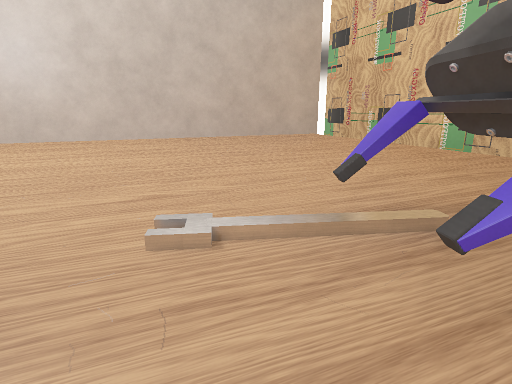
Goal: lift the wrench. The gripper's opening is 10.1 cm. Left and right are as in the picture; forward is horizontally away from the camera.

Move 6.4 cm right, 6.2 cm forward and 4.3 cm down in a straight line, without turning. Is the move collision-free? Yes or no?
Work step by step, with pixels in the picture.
Path of the gripper's tip: [375, 199] to [423, 231]
Height above the table: 2.6 cm to -1.7 cm
After 5.4 cm, a finger hits the table at [481, 267].
Answer: No
